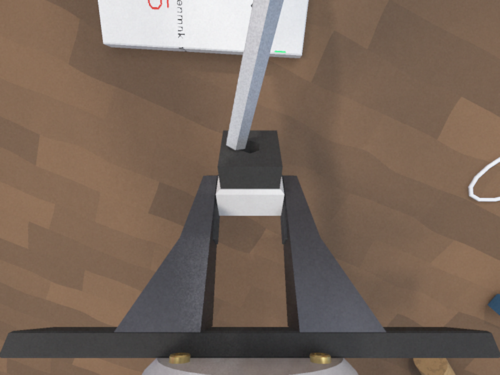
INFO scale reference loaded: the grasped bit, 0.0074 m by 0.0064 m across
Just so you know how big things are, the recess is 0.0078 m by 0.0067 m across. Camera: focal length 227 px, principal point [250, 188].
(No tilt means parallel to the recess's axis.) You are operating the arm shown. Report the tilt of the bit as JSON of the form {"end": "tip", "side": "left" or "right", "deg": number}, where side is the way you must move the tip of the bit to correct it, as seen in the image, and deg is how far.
{"end": "tip", "side": "right", "deg": 13}

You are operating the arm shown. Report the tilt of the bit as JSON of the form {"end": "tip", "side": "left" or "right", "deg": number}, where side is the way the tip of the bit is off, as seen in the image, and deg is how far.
{"end": "tip", "side": "left", "deg": 13}

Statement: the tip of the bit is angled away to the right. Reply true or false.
false

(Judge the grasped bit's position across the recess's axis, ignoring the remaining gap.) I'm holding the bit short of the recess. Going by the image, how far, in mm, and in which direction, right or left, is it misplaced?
4.9 mm, left

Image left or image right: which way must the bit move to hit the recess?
Image right
